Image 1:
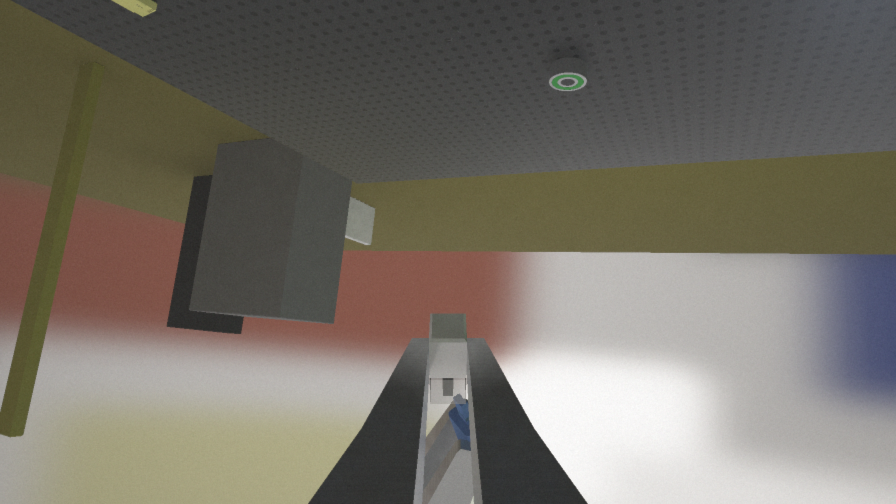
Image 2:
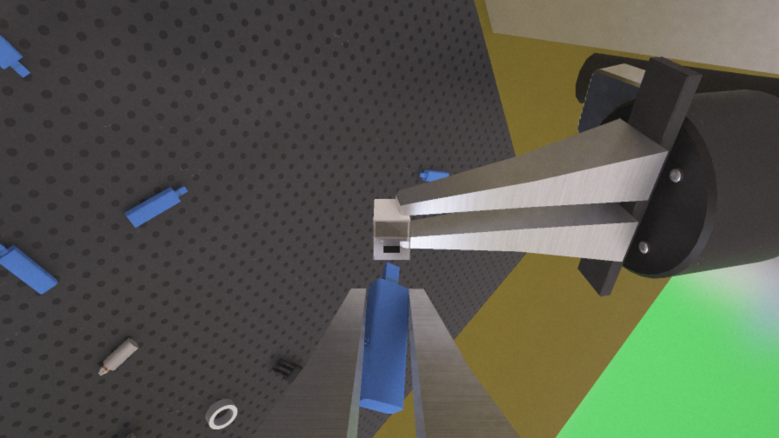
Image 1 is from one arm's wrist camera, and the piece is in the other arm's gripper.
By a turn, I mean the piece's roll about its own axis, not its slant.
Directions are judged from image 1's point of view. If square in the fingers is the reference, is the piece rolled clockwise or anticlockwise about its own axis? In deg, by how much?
Anticlockwise, 30.7 deg
